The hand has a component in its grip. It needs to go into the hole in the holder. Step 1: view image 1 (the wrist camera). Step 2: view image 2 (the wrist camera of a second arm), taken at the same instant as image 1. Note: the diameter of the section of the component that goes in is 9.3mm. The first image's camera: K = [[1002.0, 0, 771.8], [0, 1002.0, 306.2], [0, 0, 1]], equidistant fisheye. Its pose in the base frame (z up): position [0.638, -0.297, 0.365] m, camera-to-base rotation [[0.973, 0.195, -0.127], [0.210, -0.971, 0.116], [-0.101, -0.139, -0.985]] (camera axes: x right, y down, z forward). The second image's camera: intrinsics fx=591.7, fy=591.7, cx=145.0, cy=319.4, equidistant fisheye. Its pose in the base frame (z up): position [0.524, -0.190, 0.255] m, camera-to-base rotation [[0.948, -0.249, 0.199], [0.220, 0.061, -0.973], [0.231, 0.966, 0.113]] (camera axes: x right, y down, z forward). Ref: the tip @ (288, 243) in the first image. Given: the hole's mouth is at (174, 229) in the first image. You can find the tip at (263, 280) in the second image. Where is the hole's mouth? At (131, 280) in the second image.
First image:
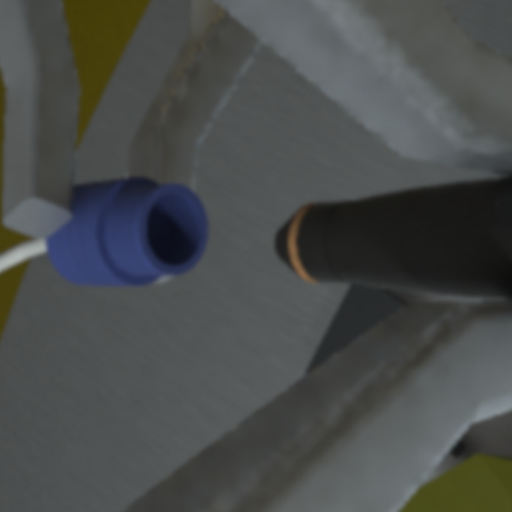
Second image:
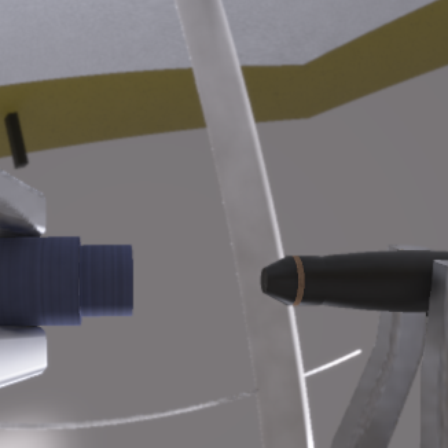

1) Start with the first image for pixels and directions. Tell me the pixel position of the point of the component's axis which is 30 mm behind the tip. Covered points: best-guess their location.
(488, 238)
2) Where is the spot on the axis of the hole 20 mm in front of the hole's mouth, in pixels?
(269, 224)
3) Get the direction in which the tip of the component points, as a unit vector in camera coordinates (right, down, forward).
[-0.94, -0.02, 0.33]
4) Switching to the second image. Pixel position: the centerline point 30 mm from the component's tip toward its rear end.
(406, 281)
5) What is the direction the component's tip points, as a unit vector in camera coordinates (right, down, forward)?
[-1.00, 0.01, -0.08]
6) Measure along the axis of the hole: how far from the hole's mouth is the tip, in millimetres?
24.3 mm
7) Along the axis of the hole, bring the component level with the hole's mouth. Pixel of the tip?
(130, 281)
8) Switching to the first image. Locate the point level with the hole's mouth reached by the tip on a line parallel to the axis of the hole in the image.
(170, 247)
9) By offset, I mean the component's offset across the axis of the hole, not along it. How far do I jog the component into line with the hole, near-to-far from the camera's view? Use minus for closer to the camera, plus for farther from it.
+0.8 mm
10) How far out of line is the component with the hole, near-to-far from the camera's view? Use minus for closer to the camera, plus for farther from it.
-0.8 mm
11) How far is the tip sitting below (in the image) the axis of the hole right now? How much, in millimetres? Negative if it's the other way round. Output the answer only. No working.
2.4
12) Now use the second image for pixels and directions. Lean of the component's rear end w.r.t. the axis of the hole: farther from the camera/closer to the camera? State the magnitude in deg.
0°
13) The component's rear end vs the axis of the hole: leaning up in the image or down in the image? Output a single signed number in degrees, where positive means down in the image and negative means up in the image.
0
